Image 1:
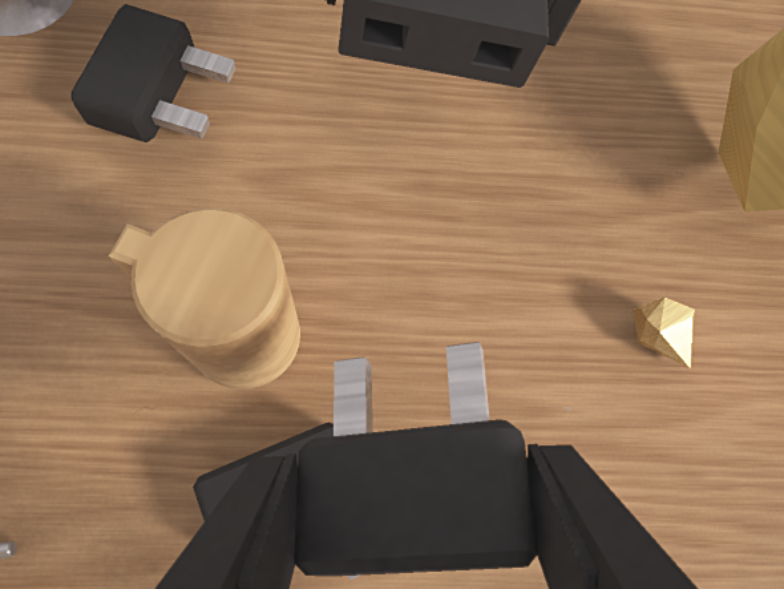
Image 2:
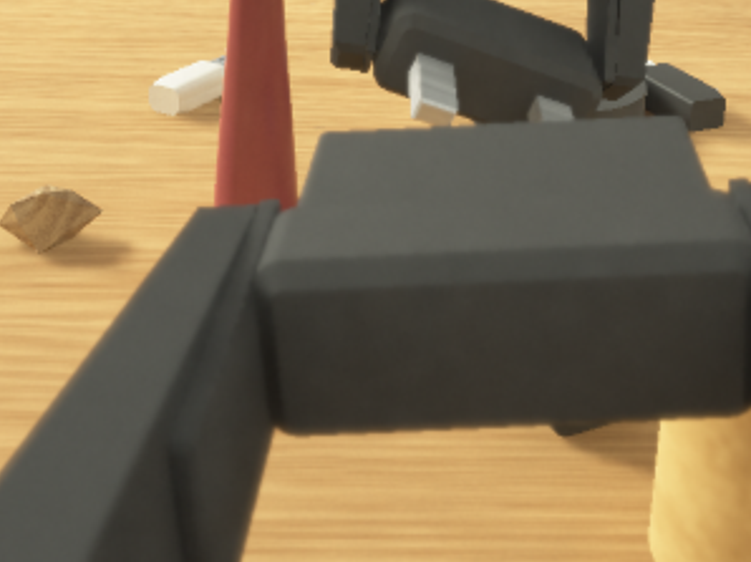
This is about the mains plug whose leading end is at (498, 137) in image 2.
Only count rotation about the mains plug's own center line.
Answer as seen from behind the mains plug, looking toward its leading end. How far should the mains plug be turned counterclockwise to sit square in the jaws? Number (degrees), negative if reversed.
-14
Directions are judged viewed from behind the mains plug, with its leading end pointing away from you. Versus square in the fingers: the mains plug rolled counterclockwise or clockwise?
counterclockwise
